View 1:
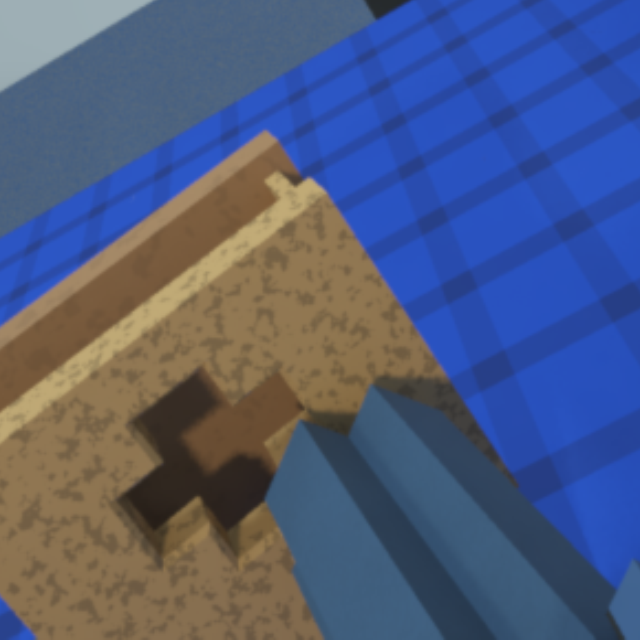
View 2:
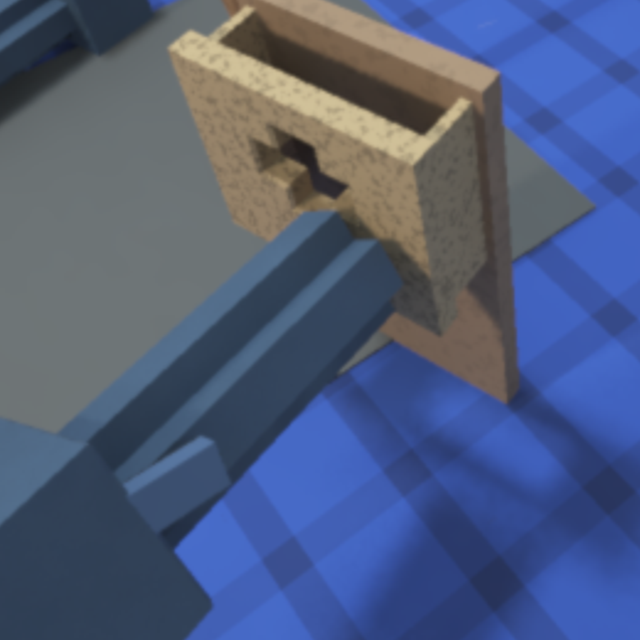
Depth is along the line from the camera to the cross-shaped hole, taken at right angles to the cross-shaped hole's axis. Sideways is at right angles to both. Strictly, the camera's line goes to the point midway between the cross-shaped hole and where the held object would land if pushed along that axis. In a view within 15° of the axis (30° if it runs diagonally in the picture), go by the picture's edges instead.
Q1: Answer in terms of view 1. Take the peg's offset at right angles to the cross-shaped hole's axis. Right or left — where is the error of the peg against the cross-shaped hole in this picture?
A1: Right

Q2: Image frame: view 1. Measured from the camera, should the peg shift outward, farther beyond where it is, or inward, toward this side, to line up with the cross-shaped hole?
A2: Inward

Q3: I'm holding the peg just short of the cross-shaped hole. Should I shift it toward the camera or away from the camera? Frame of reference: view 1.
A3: I should shift it toward the camera.

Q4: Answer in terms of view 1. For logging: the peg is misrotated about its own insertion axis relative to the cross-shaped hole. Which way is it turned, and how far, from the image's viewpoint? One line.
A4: counterclockwise 31 degrees

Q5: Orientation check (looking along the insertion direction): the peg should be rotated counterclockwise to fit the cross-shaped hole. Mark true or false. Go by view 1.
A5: False

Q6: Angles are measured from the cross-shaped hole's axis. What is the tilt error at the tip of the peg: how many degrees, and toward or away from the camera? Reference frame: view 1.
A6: 7° away from the camera

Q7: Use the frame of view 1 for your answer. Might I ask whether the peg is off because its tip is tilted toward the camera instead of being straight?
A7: No

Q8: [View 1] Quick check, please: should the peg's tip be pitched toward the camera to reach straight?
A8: Yes
